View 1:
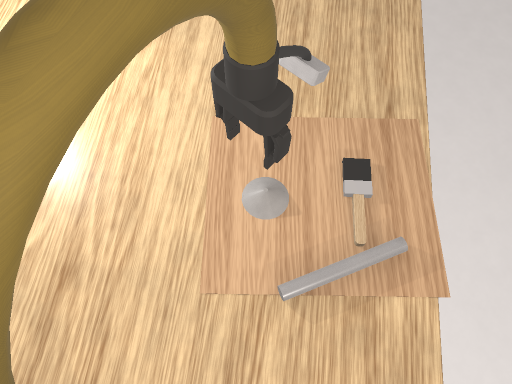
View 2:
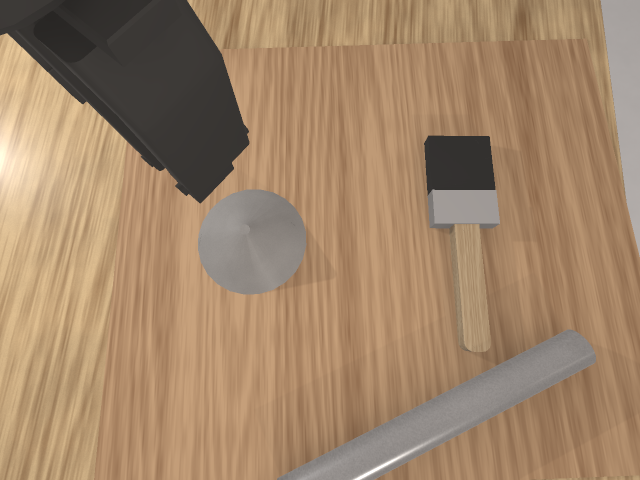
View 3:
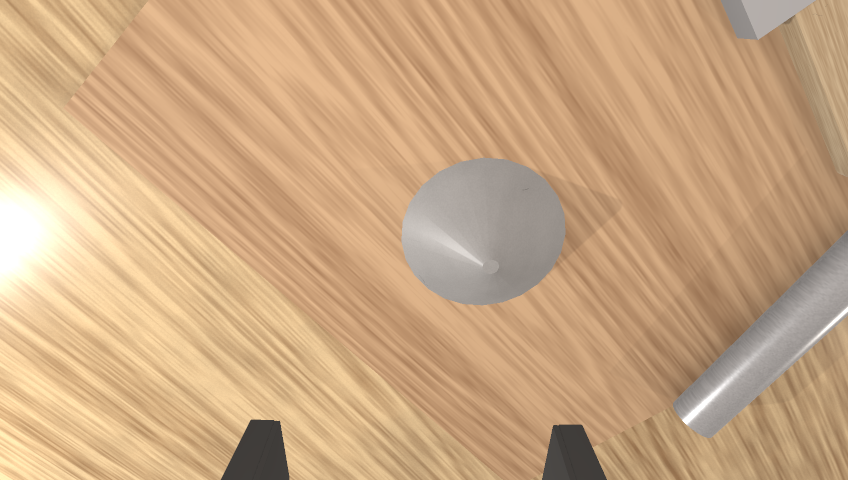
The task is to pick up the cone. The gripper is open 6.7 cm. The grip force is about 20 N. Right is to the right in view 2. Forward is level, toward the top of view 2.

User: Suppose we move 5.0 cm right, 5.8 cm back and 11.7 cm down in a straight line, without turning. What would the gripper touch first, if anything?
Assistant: The cone
